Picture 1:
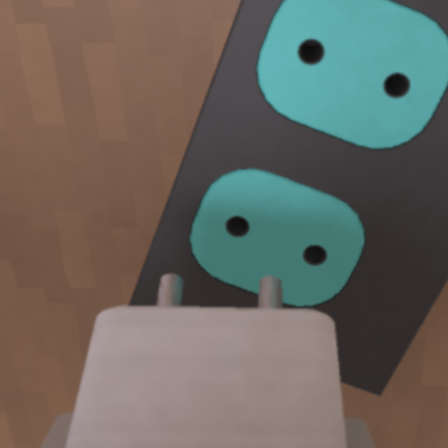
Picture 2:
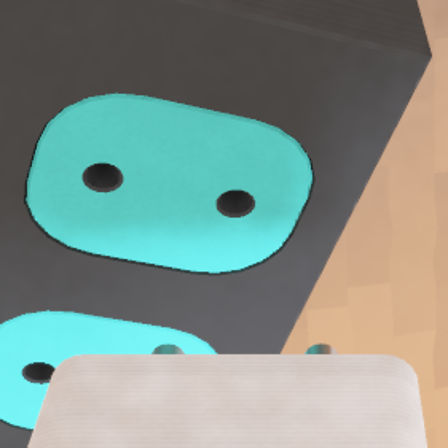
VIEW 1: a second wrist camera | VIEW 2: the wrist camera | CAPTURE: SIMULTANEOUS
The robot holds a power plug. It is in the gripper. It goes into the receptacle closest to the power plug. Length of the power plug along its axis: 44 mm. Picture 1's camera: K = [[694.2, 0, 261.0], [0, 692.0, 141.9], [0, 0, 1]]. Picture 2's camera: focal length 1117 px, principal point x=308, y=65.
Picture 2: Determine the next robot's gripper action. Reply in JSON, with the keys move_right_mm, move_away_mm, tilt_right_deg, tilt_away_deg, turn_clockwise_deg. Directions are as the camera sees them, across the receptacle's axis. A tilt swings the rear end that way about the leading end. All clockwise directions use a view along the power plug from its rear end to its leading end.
{"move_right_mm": -9.7, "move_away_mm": -4.6, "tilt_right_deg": 5, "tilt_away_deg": 16, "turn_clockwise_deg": 19}
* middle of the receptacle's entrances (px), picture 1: x=276, y=241
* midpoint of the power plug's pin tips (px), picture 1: x=221, y=280
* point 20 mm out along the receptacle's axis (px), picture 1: x=271, y=290
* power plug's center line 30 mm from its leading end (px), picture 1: x=212, y=425
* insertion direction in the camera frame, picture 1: [0.07, -0.37, 0.93]
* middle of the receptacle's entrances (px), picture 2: x=170, y=191
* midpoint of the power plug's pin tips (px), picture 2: x=245, y=355
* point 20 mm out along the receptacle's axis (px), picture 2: x=166, y=301
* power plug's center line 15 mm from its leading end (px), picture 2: x=238, y=437
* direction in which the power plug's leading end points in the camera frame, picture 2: [0.00, -0.37, 0.93]
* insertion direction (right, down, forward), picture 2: [-0.08, -0.61, 0.79]
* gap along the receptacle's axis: 25 mm
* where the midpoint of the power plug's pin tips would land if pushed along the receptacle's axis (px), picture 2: x=239, y=213
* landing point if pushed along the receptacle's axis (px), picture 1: x=235, y=219
